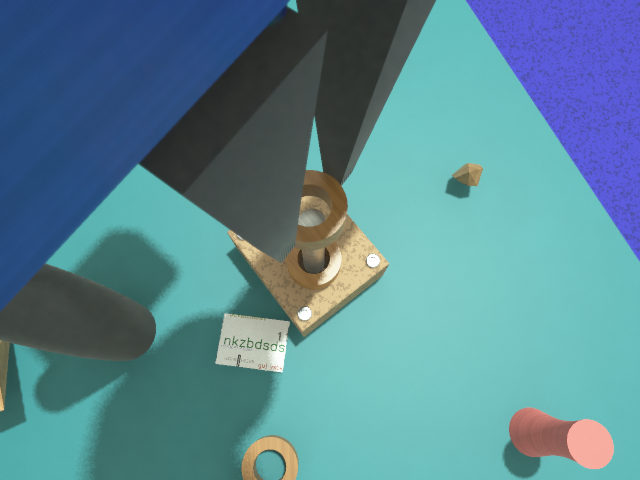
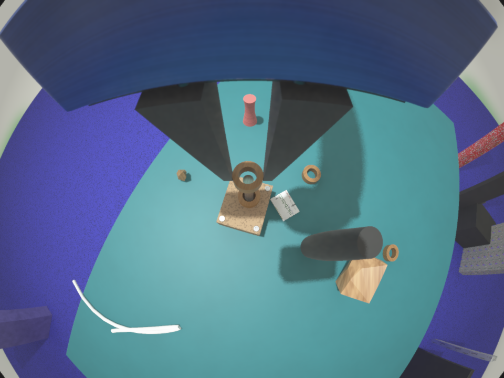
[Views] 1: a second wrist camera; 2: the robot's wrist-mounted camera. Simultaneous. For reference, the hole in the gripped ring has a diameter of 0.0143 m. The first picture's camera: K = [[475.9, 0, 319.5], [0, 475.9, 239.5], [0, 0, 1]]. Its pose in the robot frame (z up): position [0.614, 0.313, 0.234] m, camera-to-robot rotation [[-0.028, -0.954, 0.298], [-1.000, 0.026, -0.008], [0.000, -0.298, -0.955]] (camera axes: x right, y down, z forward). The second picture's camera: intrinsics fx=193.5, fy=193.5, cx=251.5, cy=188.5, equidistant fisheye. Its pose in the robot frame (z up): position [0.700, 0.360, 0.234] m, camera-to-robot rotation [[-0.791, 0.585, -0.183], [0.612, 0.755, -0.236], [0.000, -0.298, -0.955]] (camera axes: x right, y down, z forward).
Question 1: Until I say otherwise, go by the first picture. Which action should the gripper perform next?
It's lined up and straight, so push it straight on.
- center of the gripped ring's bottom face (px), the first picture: (309, 215)
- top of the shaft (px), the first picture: (311, 221)
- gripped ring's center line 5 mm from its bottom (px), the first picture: (309, 210)
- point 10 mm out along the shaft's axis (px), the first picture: (311, 210)
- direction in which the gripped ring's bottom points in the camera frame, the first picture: [0.00, 0.30, 0.95]
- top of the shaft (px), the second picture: (248, 179)
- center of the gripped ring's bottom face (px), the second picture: (248, 179)
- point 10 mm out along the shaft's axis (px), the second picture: (248, 175)
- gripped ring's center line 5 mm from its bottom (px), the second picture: (247, 177)
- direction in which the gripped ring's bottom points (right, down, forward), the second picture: [0.00, 0.30, 0.95]
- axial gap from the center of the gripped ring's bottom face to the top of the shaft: 0.37 cm
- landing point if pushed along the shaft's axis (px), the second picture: (248, 180)
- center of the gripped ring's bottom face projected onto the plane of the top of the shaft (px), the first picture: (310, 219)
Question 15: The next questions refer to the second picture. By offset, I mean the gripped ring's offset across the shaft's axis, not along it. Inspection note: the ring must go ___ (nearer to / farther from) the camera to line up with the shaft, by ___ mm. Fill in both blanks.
Farther from, 0.9 mm
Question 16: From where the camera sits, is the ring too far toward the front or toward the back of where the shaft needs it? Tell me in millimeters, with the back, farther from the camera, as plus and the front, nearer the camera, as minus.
-0.9 mm
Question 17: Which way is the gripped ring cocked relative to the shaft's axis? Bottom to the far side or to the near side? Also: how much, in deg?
0 degrees
